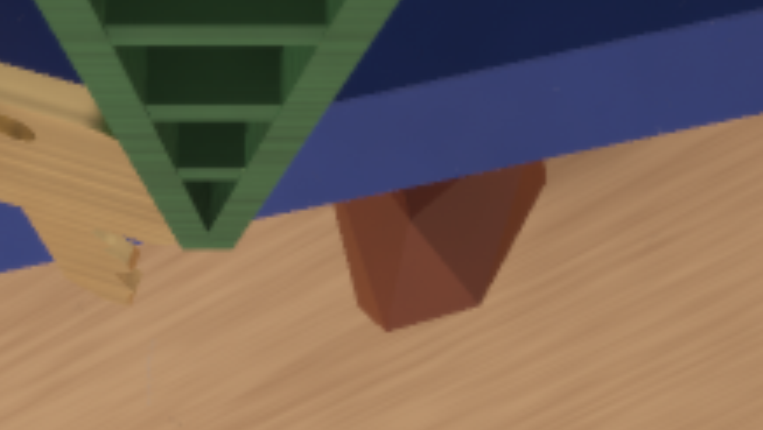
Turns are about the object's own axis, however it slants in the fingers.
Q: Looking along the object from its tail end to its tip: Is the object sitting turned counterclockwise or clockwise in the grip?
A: clockwise
